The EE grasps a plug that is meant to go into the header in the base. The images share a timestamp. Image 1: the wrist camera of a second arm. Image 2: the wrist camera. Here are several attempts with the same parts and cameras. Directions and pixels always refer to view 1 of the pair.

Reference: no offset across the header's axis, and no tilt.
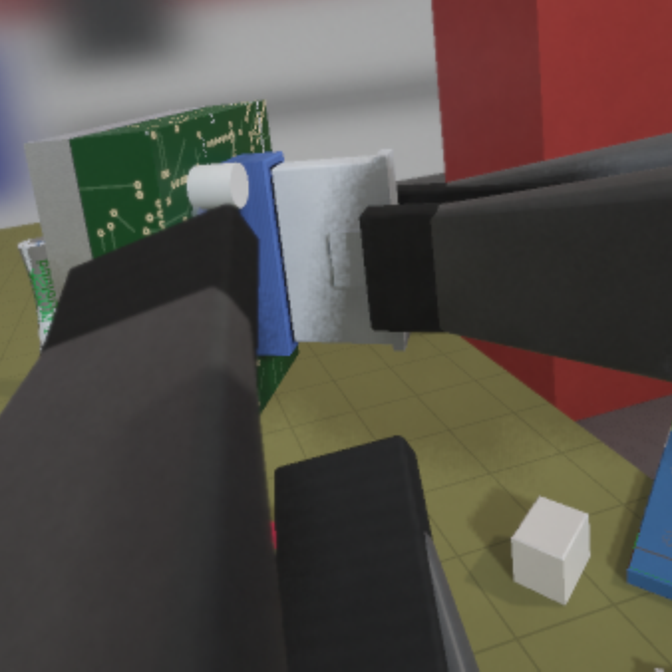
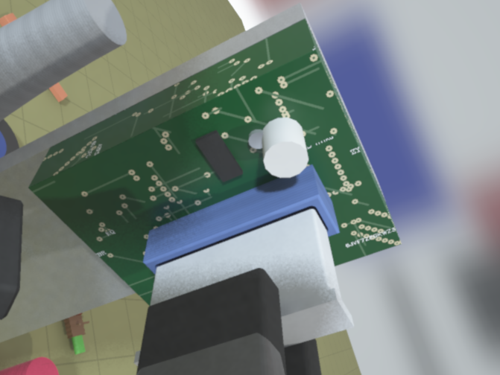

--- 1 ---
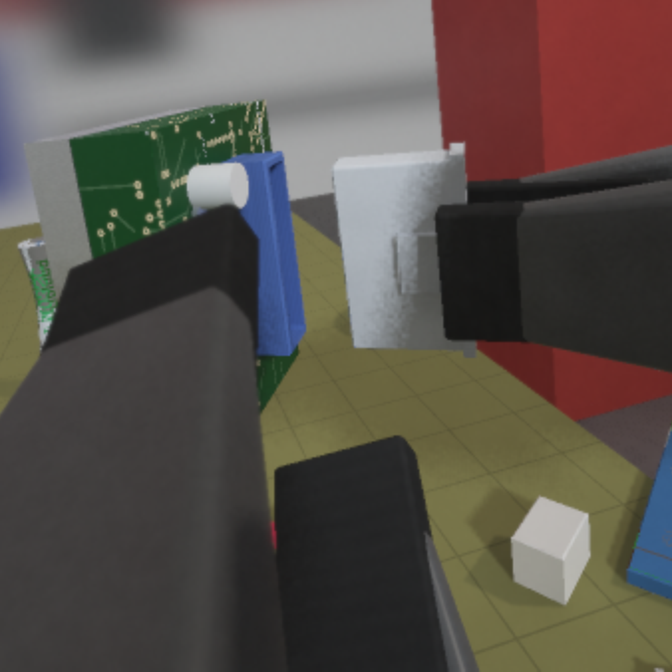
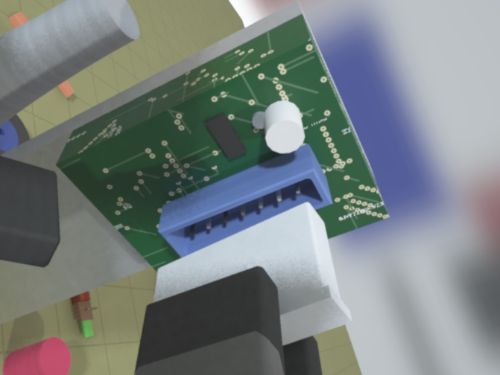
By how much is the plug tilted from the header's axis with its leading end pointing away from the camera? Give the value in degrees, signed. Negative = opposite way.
-3
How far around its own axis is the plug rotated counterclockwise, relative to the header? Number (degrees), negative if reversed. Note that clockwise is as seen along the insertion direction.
5
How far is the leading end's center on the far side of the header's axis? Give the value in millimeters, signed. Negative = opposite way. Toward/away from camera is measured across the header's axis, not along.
-4.1
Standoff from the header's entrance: 11.9 mm

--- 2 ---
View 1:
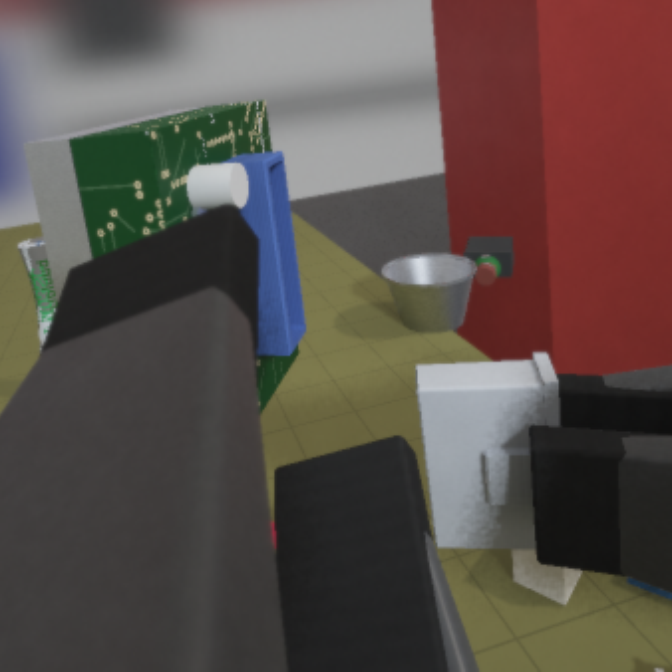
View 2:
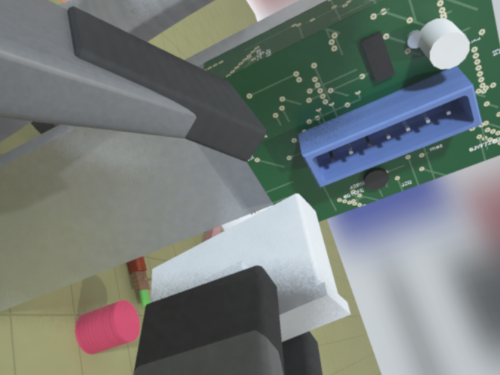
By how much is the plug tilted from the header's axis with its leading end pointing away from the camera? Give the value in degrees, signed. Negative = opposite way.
-7
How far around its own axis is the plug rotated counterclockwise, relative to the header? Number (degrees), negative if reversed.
8
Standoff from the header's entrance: 22.9 mm

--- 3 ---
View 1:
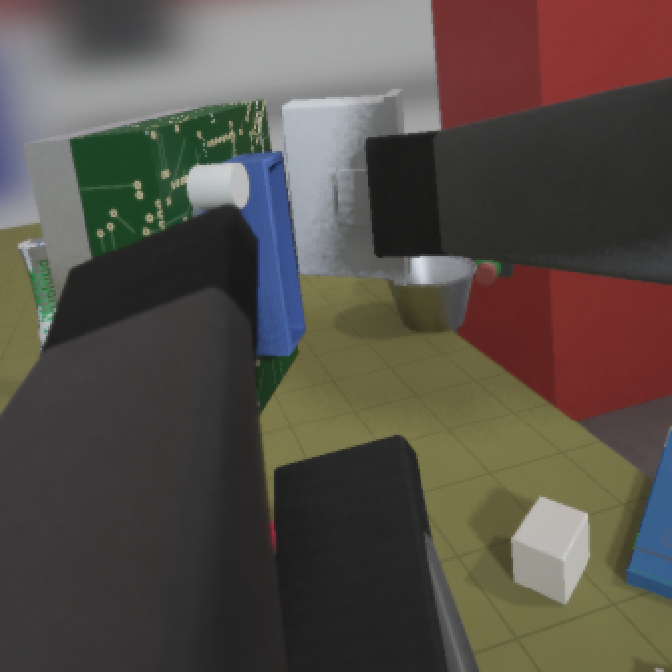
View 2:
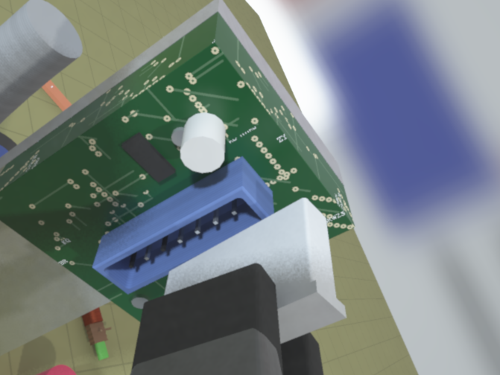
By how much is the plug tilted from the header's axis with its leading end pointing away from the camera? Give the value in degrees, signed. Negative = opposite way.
0
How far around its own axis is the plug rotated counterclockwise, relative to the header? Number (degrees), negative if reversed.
5
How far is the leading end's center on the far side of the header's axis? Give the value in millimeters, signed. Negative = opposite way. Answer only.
2.9
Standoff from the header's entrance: 1.0 mm

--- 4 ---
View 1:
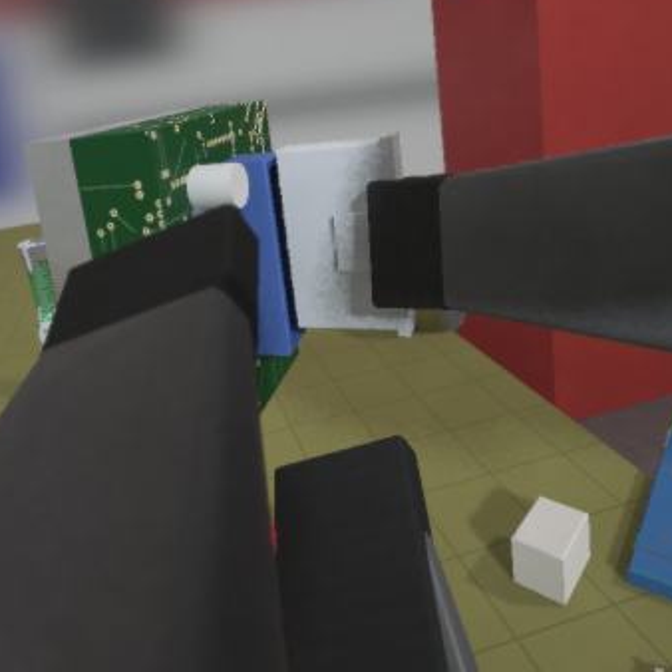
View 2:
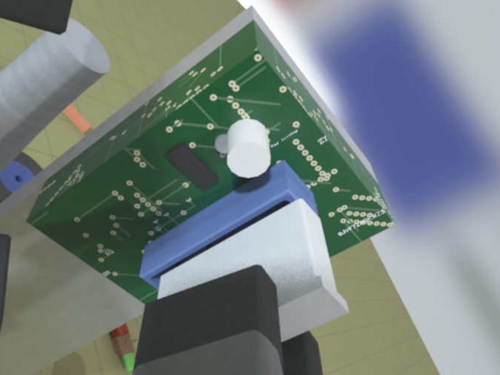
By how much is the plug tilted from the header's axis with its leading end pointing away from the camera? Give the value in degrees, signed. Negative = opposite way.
0
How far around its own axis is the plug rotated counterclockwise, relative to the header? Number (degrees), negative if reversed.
-1
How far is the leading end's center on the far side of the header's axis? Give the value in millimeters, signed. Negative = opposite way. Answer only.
-1.4
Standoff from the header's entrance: 1.5 mm
